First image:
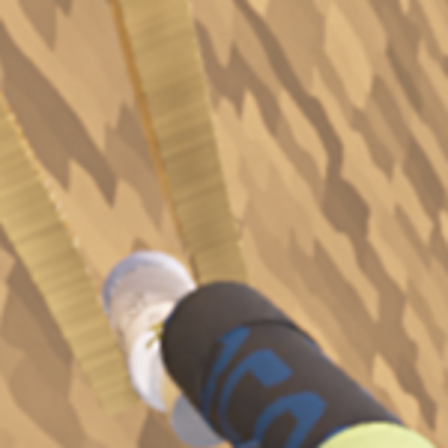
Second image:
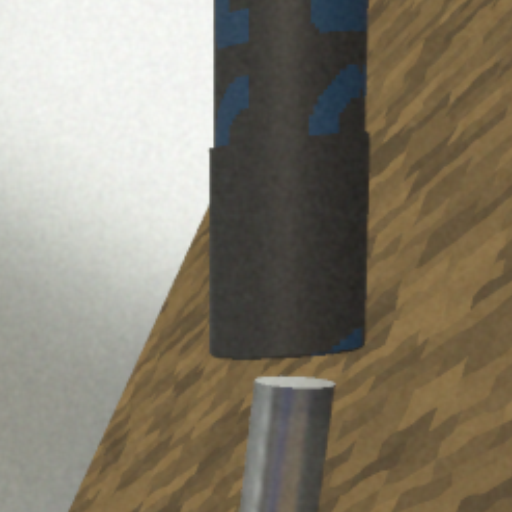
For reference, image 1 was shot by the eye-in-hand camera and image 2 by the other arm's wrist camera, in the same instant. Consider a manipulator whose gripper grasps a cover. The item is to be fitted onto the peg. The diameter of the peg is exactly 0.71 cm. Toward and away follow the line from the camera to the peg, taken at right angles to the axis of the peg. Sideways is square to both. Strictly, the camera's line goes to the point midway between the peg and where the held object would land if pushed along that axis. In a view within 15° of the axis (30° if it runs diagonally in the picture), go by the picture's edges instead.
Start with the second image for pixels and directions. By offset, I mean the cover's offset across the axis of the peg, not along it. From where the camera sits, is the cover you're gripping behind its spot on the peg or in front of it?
In front
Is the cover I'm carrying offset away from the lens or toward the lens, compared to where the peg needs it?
It's offset toward the lens.
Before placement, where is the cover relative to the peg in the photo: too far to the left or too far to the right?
It's too far to the left.
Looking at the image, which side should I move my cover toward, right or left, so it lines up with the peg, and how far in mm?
Right, 1.1 mm
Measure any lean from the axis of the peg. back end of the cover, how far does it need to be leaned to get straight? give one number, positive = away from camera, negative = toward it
-2°
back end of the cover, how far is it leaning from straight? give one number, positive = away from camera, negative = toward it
+2°
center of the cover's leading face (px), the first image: [220, 340]
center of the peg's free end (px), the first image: [205, 416]
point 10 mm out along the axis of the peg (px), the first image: [217, 440]
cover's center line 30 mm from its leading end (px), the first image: [298, 422]
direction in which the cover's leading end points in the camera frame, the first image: [-0.01, -0.30, 0.96]
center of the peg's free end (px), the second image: [294, 382]
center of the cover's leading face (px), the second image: [285, 352]
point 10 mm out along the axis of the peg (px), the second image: [308, 271]
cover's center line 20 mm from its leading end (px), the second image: [288, 108]
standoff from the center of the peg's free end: 3.8 mm
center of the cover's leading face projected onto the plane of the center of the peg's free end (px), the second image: [280, 396]
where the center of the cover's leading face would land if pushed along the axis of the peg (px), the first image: [215, 333]
